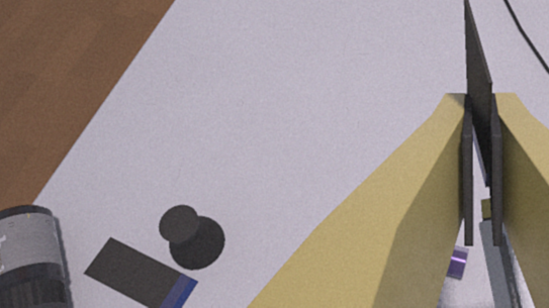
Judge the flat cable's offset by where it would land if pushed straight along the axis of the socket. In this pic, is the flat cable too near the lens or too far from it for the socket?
Too far
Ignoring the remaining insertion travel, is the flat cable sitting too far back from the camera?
Yes.
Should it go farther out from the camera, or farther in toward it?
Farther in toward the camera, 33 mm.
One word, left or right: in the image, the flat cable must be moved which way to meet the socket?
right
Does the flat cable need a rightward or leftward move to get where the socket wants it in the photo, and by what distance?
Rightward, 4 mm
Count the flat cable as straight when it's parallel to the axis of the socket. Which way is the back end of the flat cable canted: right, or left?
It's canted right.
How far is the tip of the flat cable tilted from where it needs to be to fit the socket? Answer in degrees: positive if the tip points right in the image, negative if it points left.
-3°
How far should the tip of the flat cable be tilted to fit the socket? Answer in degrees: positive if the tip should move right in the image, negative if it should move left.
+3°
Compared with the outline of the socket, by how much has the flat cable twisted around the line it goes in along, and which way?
Anticlockwise, 2°.
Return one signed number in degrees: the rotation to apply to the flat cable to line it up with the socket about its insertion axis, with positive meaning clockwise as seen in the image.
2
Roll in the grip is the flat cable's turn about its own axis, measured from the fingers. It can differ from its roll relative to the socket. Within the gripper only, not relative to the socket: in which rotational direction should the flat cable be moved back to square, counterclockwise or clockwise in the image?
Clockwise
